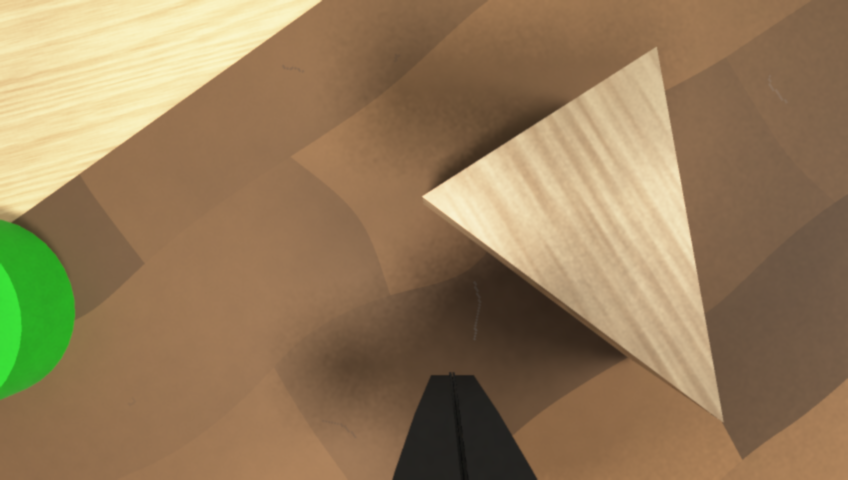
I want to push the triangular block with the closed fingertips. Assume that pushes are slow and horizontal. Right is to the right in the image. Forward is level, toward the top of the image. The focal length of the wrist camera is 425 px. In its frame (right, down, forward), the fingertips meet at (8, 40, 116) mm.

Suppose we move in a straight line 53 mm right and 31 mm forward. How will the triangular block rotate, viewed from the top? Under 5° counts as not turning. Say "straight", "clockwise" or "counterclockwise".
counterclockwise

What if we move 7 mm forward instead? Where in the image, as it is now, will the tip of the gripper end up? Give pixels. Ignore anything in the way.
(451, 361)

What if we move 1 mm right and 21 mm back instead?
(456, 461)

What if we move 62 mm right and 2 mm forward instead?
(678, 381)

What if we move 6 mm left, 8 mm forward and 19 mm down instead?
(430, 338)

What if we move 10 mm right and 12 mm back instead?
(488, 430)

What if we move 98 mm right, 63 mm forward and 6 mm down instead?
(804, 159)
